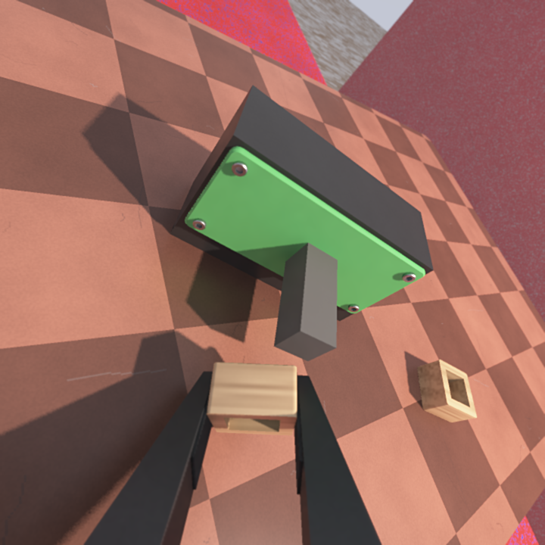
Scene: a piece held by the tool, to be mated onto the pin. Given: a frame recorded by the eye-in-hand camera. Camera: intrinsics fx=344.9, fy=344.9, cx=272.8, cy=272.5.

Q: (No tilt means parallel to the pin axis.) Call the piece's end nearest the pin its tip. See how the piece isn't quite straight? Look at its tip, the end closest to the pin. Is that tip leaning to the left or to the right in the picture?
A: Left

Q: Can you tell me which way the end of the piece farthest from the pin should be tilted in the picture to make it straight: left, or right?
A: Left

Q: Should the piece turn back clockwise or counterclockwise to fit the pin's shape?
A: clockwise

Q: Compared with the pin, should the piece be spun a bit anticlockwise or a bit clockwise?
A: clockwise

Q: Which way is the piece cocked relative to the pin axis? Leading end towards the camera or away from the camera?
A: Towards

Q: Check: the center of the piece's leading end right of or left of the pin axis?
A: Left

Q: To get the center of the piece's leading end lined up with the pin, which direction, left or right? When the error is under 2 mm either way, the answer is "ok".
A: Right

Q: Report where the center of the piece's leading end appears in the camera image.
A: [256, 377]

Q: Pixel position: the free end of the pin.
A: [304, 347]

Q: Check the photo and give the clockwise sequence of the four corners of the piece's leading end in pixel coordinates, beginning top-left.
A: [213, 361], [296, 365], [291, 390], [222, 387]

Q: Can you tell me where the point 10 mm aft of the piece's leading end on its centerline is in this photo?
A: [254, 409]

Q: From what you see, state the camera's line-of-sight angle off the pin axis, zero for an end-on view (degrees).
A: 62°

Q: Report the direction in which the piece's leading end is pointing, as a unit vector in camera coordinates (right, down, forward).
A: [0.04, -0.81, 0.59]

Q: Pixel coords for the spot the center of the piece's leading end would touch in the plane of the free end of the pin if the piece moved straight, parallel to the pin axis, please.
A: [261, 344]

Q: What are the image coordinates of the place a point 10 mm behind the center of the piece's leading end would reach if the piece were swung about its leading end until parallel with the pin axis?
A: [251, 408]
